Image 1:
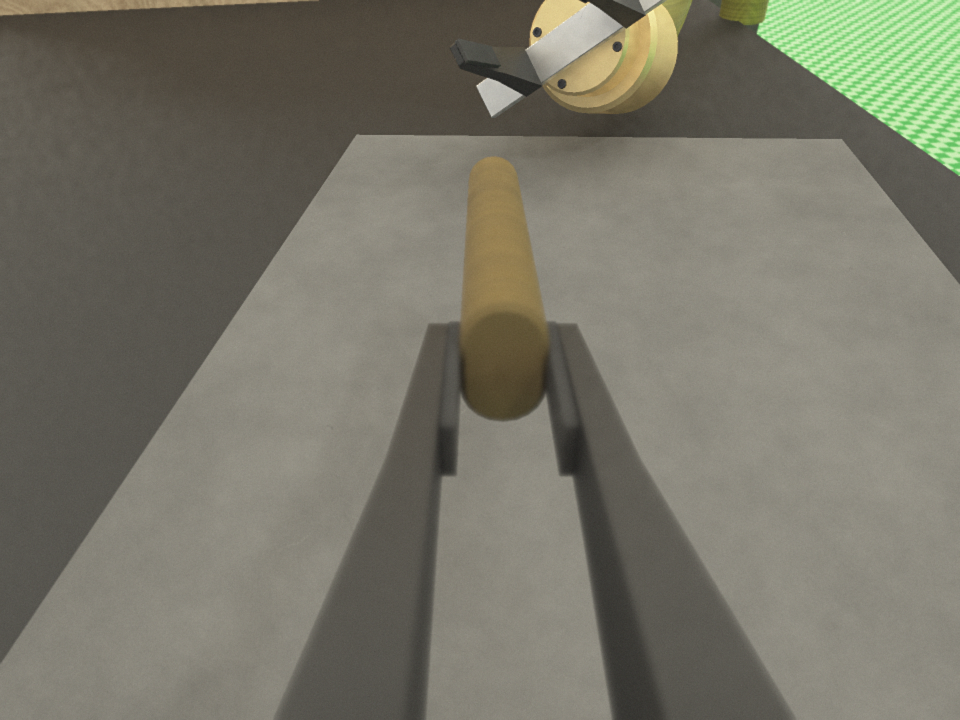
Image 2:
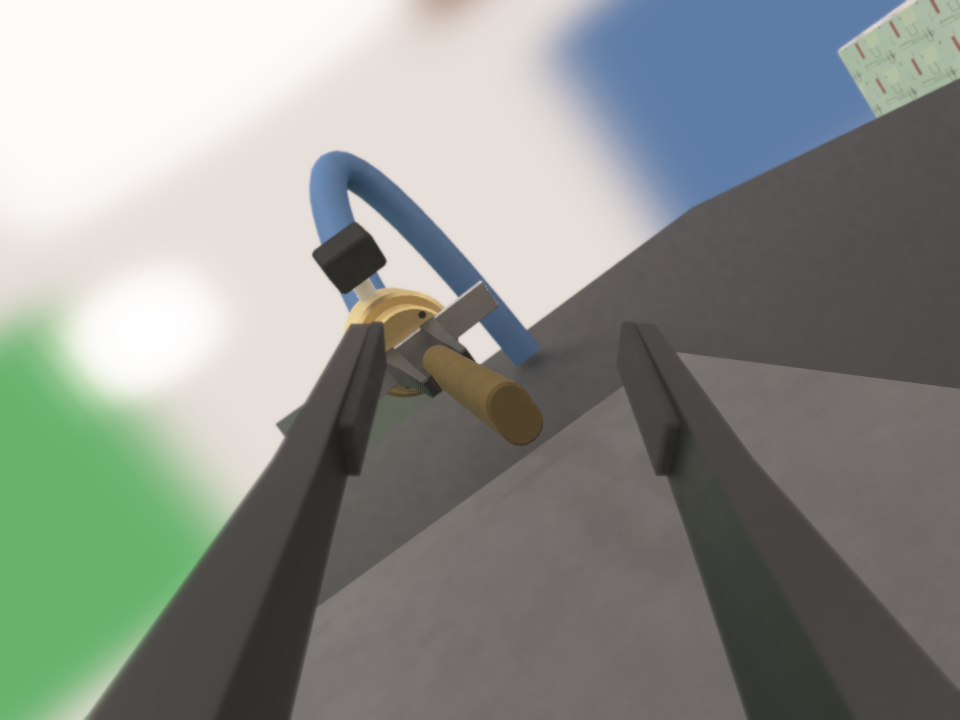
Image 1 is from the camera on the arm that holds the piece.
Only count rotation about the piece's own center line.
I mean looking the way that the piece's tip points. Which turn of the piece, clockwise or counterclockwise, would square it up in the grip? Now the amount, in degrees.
0°
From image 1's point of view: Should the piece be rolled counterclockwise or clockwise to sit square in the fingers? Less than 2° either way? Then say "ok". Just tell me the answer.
ok
